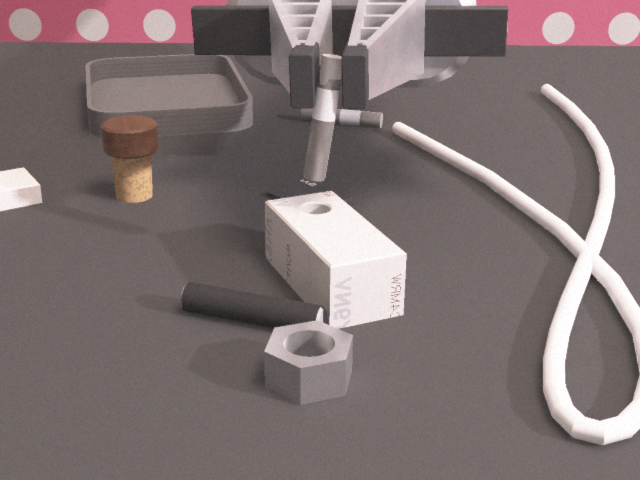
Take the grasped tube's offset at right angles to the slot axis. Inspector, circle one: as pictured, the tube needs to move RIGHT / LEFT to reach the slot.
Right
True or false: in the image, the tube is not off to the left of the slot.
False
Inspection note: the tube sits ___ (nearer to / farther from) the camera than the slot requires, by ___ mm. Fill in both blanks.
Nearer to, 3 mm
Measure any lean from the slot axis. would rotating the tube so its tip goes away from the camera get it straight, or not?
yes
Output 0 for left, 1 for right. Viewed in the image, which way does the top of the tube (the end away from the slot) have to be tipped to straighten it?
0
